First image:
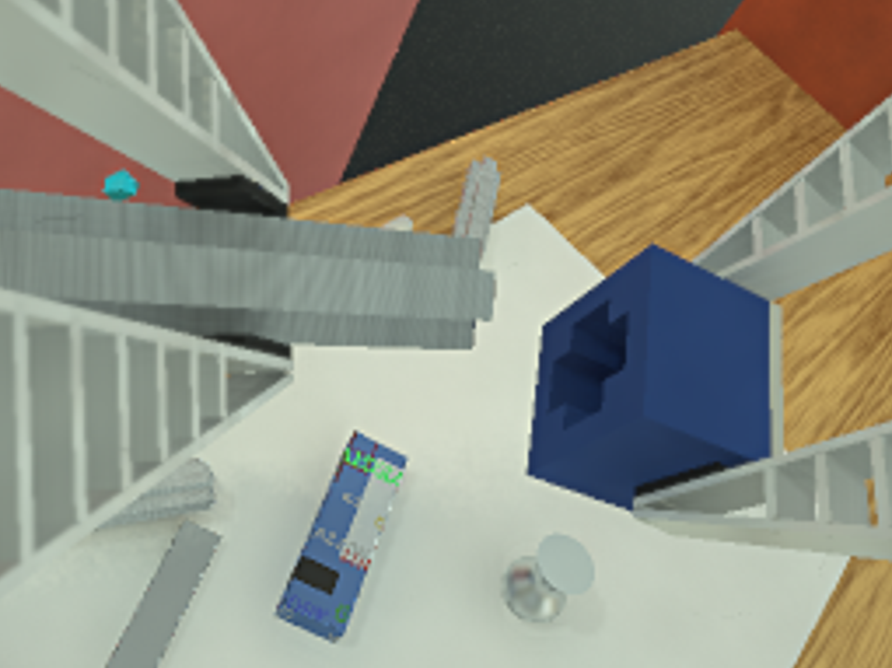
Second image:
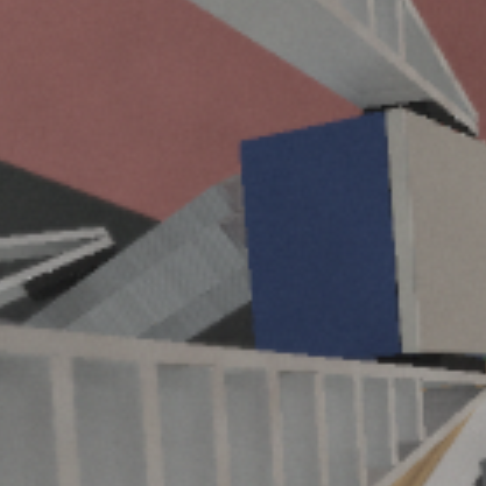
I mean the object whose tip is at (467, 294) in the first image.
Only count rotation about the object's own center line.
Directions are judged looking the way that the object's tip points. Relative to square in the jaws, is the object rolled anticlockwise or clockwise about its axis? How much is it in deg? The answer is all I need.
11° clockwise
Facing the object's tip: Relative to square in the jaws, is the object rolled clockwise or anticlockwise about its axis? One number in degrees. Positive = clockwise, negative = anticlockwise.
-11
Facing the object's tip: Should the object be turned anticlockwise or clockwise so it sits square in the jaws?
clockwise
